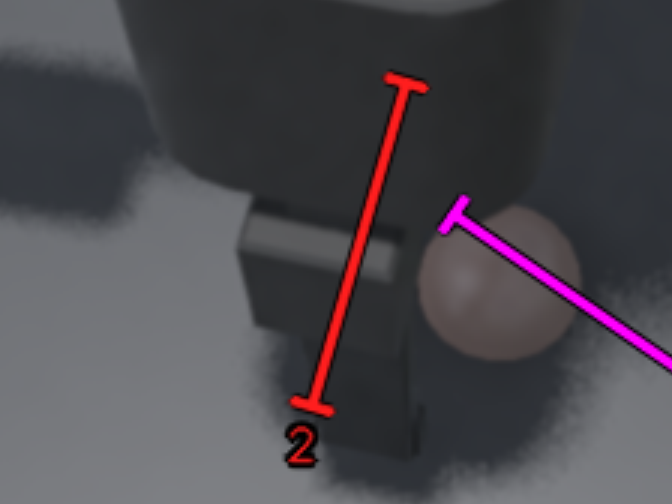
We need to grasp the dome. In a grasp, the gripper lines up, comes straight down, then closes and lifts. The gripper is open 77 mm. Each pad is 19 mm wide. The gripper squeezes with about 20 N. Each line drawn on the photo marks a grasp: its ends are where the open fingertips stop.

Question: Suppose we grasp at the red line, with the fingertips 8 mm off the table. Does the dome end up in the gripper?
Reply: No.
